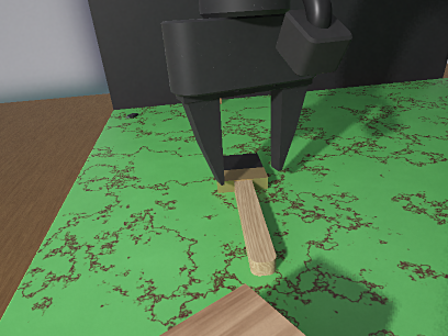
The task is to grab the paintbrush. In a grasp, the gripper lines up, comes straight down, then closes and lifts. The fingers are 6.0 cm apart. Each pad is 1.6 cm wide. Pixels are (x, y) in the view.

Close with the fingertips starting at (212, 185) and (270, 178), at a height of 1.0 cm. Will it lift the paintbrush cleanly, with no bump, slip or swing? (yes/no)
yes
